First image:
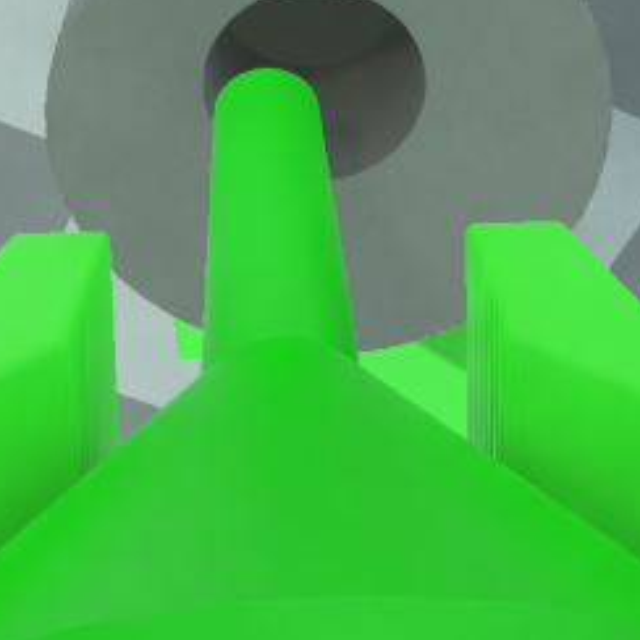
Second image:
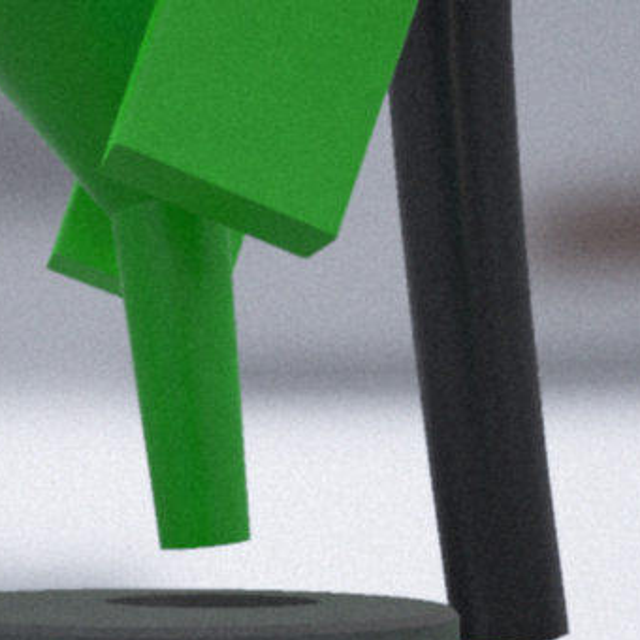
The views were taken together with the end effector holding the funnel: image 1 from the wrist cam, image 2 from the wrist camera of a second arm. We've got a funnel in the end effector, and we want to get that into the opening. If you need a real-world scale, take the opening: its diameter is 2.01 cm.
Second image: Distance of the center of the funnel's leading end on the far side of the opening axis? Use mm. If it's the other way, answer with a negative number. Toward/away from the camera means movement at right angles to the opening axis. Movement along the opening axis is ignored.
4

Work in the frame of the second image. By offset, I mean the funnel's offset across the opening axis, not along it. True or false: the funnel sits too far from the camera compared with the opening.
True

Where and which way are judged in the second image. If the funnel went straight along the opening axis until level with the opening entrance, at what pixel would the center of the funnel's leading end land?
[205, 597]

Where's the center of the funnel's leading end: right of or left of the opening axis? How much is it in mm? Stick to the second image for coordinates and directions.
left, 1 mm

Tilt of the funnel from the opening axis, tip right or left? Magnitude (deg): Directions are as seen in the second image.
right, 6.2°

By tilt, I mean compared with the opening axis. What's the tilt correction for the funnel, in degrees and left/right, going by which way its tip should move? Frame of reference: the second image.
6.2° left

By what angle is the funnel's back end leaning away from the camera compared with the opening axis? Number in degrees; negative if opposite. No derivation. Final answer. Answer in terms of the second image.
-4.0

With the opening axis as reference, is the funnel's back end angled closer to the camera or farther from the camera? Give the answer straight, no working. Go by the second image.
closer

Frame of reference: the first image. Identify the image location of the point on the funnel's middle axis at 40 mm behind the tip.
[287, 491]

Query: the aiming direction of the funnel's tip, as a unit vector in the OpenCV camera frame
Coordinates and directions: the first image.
[-0.04, -0.56, 0.83]

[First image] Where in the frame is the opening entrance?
[314, 87]

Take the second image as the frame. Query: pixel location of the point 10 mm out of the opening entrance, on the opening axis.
[211, 492]

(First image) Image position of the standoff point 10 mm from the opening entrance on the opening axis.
[316, 145]

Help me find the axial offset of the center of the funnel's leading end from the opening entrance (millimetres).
5 mm

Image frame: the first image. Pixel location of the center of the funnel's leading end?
[266, 110]

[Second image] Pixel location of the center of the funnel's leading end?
[205, 544]

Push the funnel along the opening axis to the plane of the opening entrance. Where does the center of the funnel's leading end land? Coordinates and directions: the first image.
[267, 81]

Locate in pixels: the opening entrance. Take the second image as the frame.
[211, 600]

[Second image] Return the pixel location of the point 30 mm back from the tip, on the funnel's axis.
[171, 234]

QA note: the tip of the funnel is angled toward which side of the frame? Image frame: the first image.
Left
